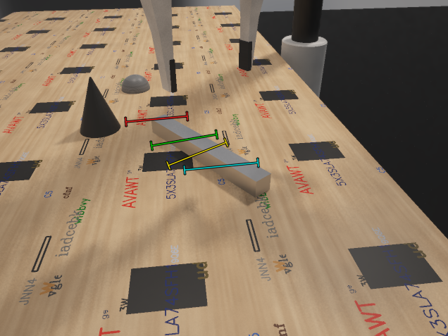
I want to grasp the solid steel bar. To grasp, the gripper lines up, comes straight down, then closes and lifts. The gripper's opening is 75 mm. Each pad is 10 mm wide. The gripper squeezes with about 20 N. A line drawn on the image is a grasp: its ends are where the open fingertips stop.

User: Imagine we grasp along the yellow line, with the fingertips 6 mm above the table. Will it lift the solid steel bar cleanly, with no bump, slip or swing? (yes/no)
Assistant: yes
